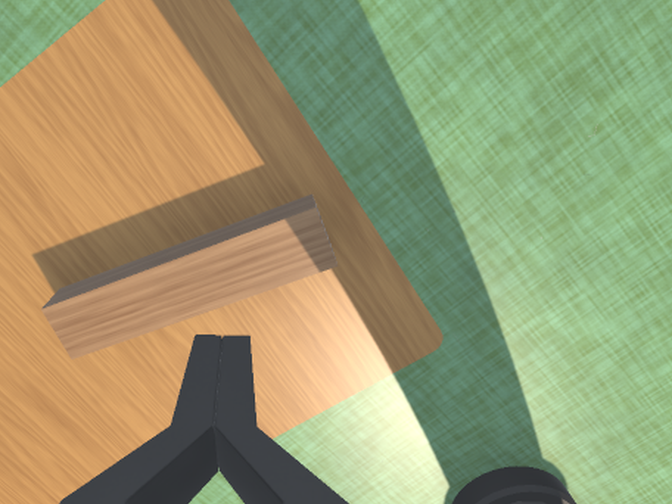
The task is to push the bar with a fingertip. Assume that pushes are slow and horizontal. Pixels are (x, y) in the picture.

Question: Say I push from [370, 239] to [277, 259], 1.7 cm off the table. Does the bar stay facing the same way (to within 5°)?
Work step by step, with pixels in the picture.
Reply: In the picture, it goes mostly left.
The center of mass is at [190, 278].
The push's line passes through the center of mass.
Pushing left, through the center of mass, slides it with almost no turn.
Answer: Yes
